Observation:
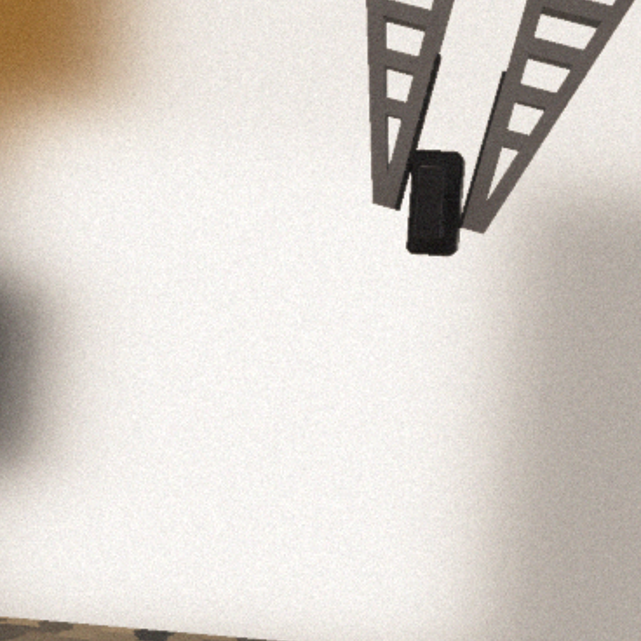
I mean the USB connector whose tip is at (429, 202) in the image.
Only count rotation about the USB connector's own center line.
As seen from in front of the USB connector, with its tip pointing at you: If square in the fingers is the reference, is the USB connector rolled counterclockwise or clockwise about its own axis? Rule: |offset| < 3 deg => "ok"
counterclockwise
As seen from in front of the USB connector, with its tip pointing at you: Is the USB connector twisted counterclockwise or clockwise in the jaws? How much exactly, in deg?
counterclockwise, 12 deg
